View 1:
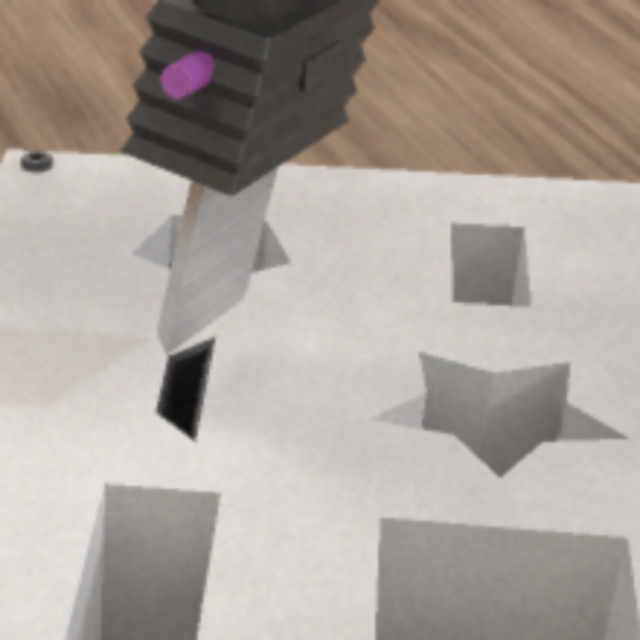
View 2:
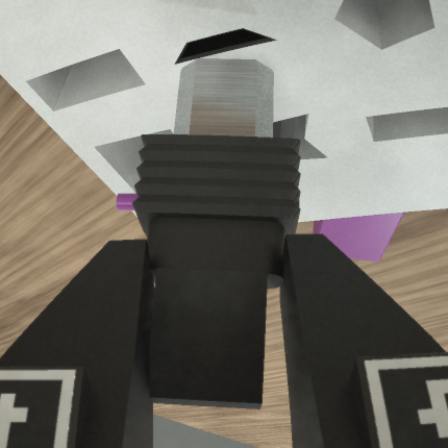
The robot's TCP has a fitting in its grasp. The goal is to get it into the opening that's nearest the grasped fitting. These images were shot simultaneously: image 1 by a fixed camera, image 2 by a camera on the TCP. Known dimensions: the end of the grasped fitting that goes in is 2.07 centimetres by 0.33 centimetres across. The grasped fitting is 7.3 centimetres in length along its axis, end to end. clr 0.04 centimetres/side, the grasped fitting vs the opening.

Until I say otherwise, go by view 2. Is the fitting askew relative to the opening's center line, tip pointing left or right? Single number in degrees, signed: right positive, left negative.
-6
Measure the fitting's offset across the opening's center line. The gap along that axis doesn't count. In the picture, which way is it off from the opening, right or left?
right
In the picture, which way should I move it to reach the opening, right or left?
left
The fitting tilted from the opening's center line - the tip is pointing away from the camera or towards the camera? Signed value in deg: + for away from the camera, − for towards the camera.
-8
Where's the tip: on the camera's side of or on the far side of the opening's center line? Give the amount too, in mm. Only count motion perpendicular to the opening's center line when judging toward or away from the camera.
1.0 mm to the camera's side
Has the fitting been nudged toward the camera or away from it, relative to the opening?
Toward it
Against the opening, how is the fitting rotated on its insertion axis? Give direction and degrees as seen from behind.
Clockwise 23°
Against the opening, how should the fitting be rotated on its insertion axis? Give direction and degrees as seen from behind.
Anticlockwise 23°
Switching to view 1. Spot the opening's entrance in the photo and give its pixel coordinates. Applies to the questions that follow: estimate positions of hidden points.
(184, 385)
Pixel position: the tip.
(193, 322)
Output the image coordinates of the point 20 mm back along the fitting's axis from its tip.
(231, 166)
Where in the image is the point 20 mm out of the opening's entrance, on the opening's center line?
(191, 232)
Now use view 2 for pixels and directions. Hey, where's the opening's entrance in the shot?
(219, 43)
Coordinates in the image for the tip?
(227, 63)
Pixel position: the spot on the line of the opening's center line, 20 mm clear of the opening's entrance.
(206, 104)
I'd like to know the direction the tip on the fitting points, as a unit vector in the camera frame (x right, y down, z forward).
[0.06, -0.96, 0.26]
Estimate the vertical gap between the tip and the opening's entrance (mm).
7.1
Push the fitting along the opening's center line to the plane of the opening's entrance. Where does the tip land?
(231, 43)
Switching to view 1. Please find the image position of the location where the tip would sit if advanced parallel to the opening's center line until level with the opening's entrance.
(191, 374)
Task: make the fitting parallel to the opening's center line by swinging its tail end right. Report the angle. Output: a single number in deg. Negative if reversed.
-9
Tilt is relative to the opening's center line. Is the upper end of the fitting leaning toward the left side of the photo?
No
